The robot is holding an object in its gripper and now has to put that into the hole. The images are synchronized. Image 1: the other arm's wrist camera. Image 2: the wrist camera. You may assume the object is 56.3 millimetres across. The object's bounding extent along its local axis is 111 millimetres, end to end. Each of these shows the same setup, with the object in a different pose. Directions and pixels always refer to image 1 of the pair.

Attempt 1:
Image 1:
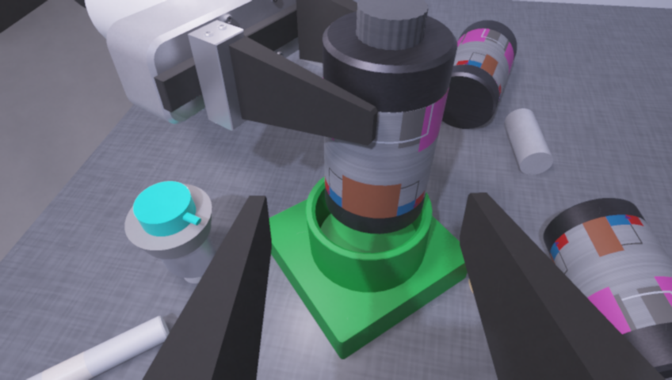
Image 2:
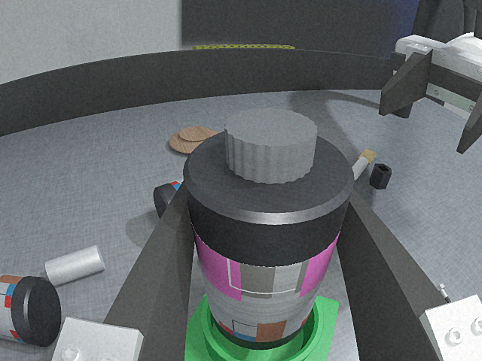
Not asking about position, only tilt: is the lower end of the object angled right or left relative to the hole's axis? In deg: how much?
Left, 2 deg

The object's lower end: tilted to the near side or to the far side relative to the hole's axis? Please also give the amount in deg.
Near side, 3 deg

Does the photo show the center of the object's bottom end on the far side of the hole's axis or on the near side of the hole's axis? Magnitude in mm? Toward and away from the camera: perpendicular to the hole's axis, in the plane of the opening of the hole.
Far side, 1 mm

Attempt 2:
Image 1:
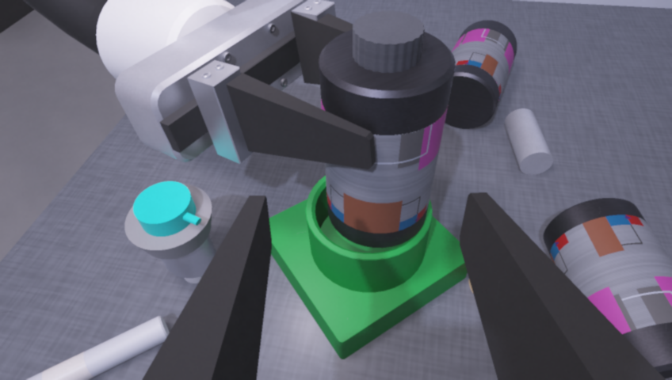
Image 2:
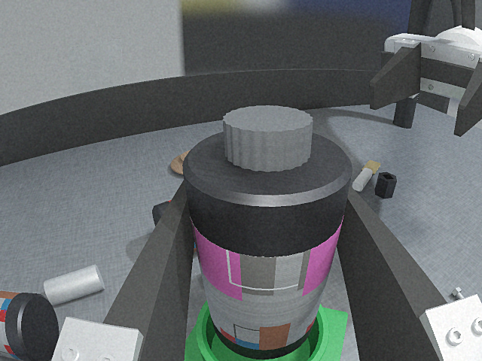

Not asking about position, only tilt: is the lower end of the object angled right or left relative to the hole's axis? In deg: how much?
Left, 1 deg

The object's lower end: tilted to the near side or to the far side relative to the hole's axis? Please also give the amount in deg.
Near side, 1 deg

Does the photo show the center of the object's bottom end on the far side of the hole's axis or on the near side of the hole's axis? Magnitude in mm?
Near side, 3 mm

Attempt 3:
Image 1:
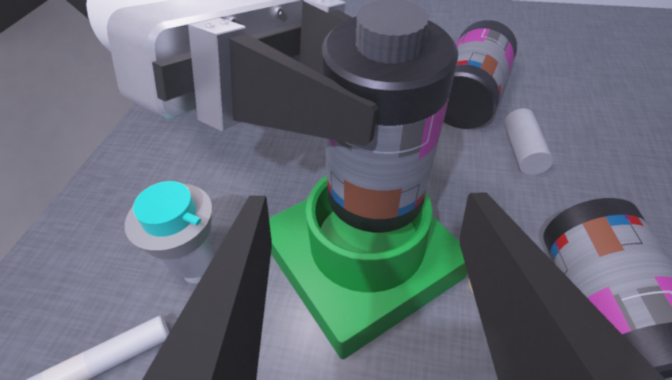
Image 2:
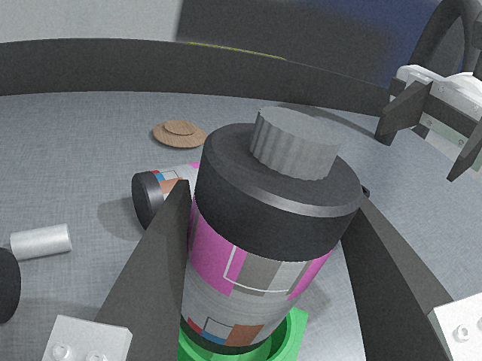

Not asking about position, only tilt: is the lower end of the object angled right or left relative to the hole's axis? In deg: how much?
Left, 2 deg

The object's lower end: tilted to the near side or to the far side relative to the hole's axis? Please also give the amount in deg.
Far side, 2 deg

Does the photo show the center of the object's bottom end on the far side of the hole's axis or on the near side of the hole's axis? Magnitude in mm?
Far side, 6 mm

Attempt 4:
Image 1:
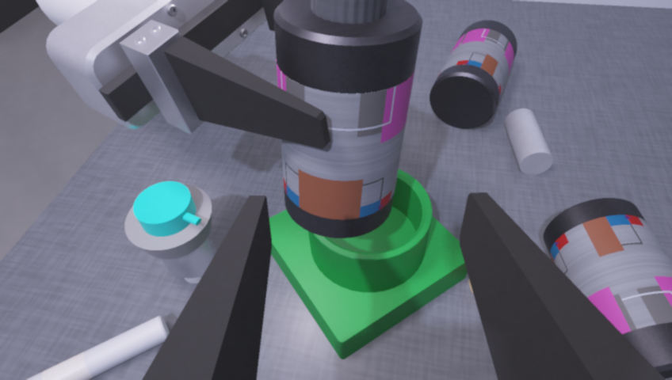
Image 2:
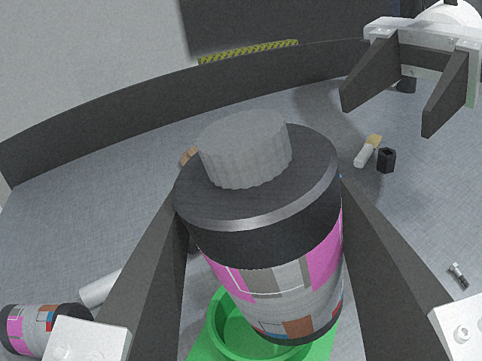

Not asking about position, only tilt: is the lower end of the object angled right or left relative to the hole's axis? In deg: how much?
Left, 4 deg

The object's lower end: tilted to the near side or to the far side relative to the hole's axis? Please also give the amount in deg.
Near side, 6 deg

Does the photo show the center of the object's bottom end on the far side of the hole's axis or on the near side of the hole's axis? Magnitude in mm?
Near side, 14 mm

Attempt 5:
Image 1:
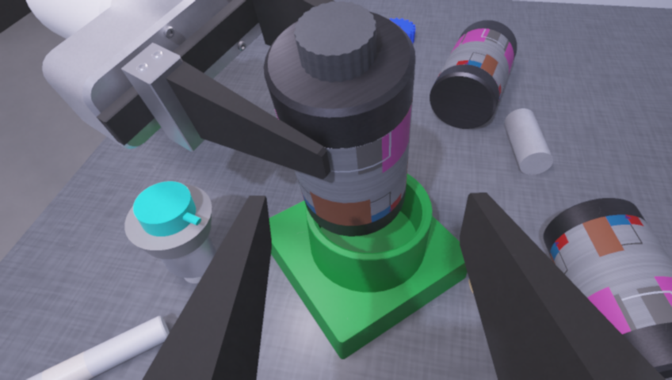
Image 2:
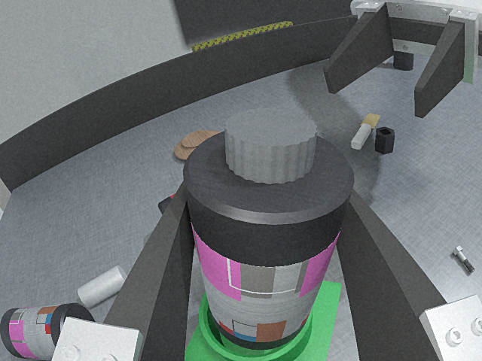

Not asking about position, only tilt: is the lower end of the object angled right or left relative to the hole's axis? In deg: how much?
Right, 3 deg

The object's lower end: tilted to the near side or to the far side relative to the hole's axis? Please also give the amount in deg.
Far side, 11 deg

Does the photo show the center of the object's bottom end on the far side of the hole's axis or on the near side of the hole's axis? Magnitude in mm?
Near side, 2 mm

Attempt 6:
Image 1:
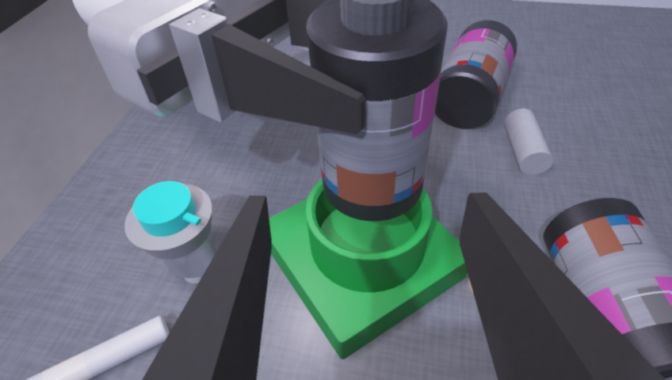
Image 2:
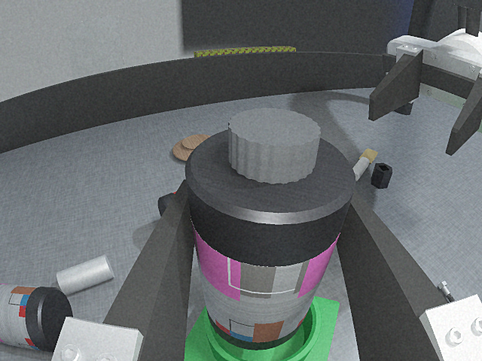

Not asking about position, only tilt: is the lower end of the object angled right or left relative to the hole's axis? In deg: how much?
0 deg

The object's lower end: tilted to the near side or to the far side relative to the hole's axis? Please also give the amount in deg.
Far side, 1 deg

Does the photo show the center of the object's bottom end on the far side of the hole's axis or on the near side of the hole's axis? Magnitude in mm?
Far side, 5 mm
